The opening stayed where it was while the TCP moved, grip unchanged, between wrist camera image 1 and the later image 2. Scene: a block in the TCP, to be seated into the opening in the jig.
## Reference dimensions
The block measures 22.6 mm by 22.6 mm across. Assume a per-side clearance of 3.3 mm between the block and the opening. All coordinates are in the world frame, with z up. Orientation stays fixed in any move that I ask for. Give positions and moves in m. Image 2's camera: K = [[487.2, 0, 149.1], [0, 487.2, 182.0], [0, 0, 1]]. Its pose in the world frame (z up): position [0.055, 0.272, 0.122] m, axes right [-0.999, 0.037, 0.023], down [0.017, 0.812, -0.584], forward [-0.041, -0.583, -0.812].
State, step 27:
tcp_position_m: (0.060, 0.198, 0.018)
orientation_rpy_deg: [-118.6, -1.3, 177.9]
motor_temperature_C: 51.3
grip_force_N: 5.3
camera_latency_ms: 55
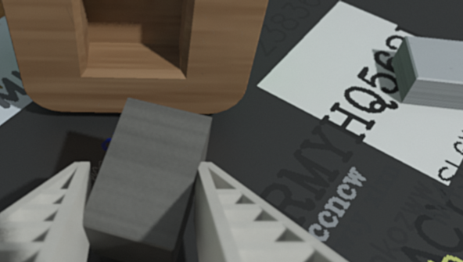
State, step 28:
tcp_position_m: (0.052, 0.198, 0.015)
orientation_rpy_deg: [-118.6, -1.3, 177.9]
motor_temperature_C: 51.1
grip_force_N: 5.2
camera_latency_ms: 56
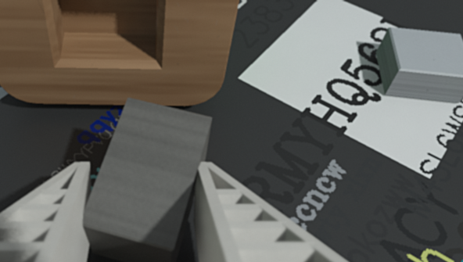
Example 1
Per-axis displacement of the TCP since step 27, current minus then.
(-0.008, 0.000, -0.003)
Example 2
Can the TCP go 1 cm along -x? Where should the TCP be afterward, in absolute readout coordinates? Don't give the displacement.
(0.042, 0.198, 0.015)
